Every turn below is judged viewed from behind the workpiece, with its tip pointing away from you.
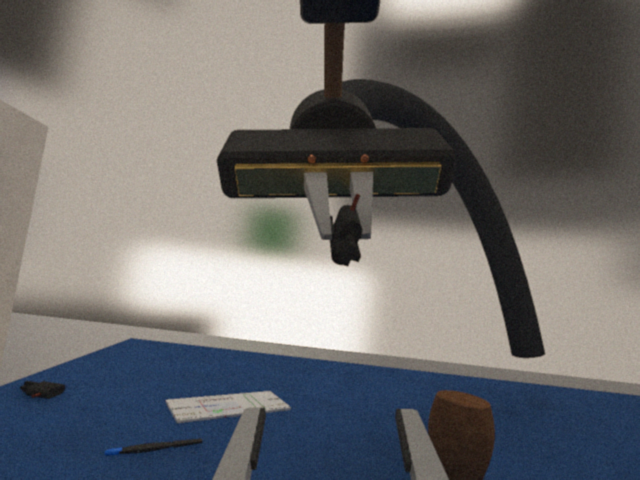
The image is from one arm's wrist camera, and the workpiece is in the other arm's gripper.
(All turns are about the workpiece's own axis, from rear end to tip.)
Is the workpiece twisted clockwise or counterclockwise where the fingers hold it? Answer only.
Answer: counterclockwise
